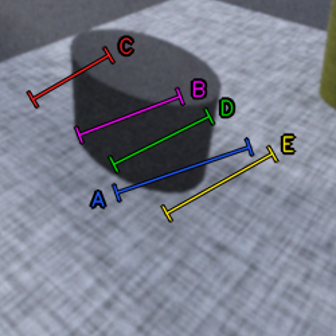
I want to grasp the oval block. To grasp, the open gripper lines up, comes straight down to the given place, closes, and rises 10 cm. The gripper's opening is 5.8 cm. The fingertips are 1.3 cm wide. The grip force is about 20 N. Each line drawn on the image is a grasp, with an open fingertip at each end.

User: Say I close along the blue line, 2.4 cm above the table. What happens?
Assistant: The fingers miss it, and close on air.
